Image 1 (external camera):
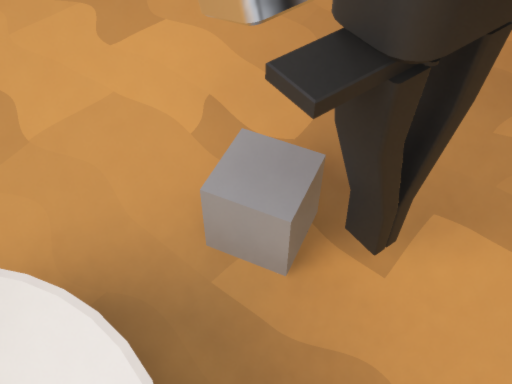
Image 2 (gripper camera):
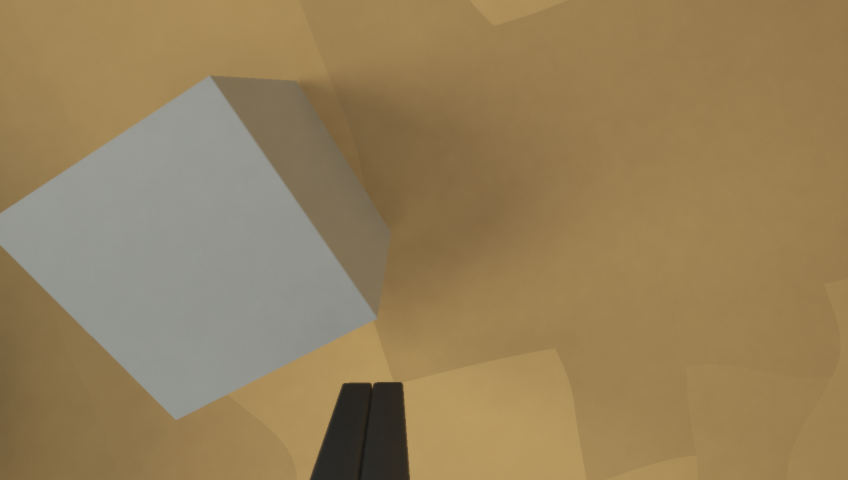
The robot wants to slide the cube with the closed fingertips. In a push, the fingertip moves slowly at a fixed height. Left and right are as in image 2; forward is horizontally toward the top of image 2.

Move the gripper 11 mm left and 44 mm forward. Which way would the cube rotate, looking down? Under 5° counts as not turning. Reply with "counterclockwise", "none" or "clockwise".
counterclockwise

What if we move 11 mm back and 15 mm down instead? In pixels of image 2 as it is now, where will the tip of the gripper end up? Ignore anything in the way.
(380, 405)
